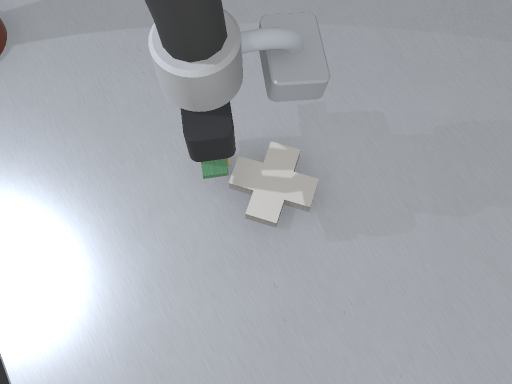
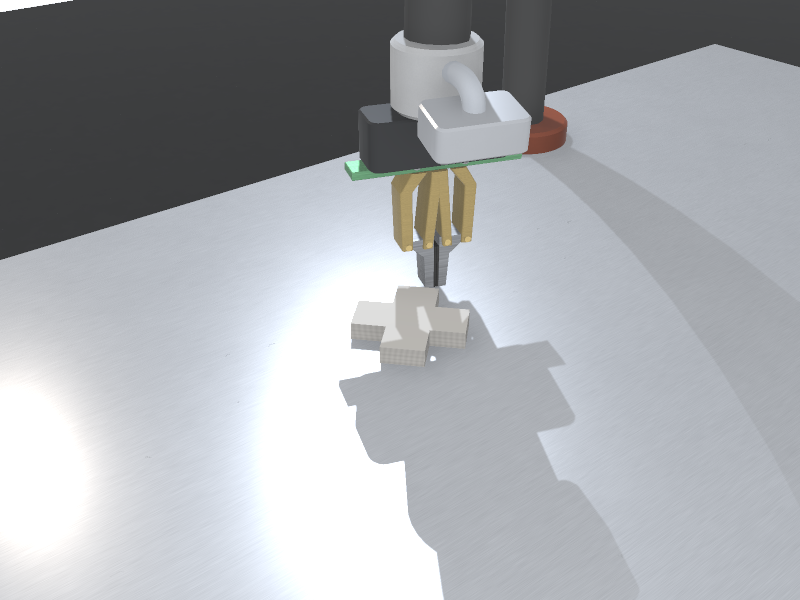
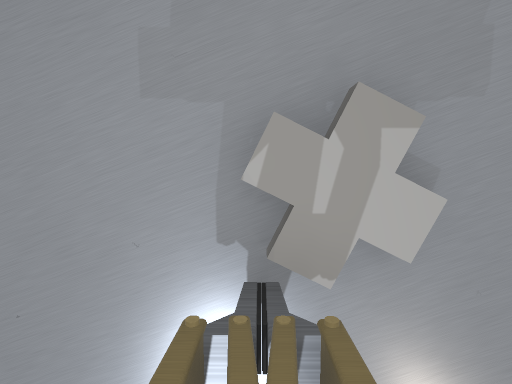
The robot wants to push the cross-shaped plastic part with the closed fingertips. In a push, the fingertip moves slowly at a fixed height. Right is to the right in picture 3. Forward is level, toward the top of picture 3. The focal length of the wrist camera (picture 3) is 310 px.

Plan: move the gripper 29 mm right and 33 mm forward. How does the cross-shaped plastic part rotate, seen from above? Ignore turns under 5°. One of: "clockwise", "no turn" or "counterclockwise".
counterclockwise

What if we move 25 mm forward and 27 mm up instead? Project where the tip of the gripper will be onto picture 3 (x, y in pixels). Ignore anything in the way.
(262, 270)
